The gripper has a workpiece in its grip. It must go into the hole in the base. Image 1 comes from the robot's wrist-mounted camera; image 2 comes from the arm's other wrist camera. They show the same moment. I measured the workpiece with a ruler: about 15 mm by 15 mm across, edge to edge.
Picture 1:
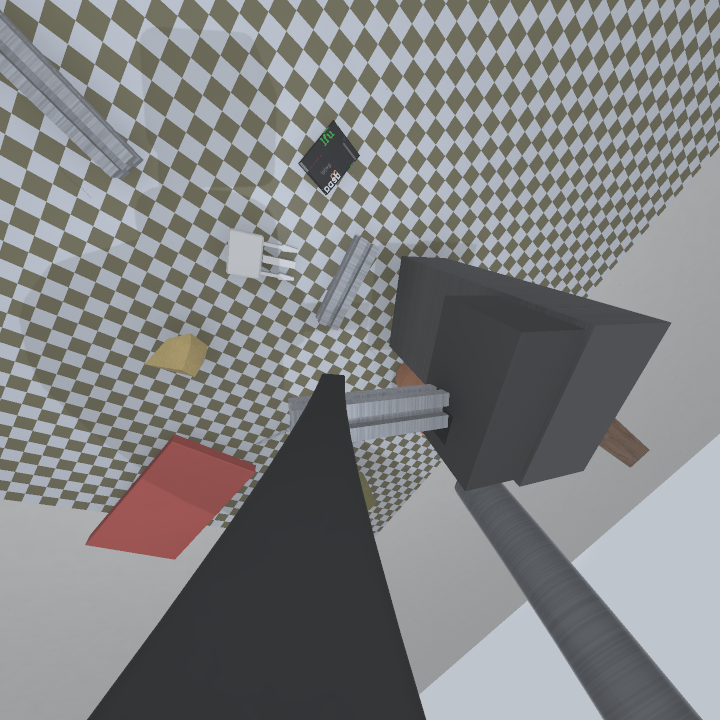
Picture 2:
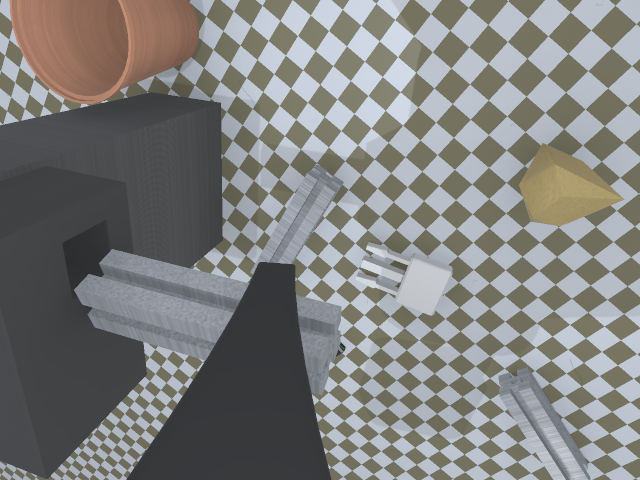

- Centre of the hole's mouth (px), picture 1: (439, 420)
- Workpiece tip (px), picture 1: (438, 404)
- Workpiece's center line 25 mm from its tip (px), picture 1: (385, 411)
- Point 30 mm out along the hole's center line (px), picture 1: (377, 429)
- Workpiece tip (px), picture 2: (103, 288)
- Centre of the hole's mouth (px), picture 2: (91, 257)
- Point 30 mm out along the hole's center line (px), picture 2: (194, 284)
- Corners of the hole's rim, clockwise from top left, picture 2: (62, 242), (109, 218), (116, 270), (72, 299)
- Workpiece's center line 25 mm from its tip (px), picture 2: (186, 311)
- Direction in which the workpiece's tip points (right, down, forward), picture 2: [-0.95, -0.21, 0.24]
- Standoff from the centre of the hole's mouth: 2.3 mm
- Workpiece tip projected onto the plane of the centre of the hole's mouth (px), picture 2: (96, 286)
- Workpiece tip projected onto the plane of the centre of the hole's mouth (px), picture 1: (442, 404)
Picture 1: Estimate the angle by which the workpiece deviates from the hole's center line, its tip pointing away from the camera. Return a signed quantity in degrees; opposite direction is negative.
0
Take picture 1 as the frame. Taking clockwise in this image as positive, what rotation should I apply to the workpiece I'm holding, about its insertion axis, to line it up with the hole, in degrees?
+17°
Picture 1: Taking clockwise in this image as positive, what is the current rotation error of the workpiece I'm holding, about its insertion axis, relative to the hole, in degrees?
-17°
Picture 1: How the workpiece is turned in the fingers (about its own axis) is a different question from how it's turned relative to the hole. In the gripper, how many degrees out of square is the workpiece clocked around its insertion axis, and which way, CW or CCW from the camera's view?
17° CCW
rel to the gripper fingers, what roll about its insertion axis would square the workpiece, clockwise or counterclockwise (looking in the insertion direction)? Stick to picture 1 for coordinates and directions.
clockwise
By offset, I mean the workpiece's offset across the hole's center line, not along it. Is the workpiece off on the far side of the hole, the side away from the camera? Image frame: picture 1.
No
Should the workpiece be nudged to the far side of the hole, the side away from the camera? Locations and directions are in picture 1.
Yes
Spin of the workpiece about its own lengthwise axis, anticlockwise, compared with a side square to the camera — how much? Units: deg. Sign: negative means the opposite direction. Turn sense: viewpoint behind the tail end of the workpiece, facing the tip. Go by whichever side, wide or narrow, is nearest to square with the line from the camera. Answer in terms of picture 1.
-22
